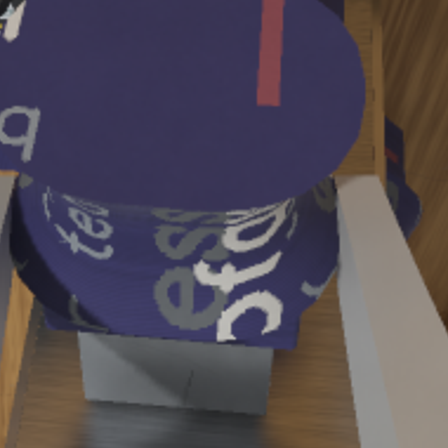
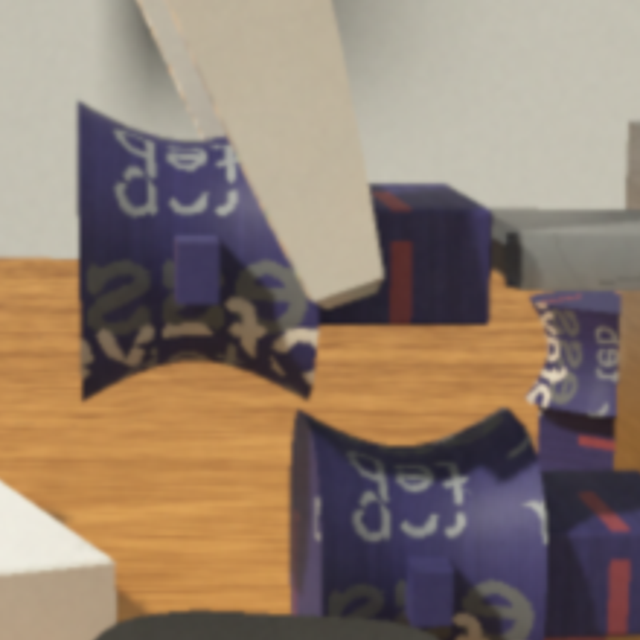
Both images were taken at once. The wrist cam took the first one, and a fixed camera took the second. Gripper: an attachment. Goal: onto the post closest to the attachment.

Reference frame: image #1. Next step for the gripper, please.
It's lined up and straight, so slide it straight on.

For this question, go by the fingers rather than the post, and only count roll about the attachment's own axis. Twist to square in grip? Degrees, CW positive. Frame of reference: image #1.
-5.4°

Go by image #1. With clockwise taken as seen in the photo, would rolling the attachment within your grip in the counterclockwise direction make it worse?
No
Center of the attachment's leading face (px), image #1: x=174, y=296
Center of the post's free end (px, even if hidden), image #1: x=177, y=308
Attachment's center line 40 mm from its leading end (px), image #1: x=174, y=89
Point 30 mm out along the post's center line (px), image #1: x=177, y=165
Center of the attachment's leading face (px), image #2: x=466, y=250
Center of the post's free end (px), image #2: x=487, y=247
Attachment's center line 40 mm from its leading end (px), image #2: x=97, y=250
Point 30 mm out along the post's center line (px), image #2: x=213, y=246
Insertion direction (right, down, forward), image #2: [0.99, -0.02, 0.15]
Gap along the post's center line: 2 mm
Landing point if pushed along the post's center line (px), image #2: x=487, y=250
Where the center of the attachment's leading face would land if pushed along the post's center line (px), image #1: x=174, y=305
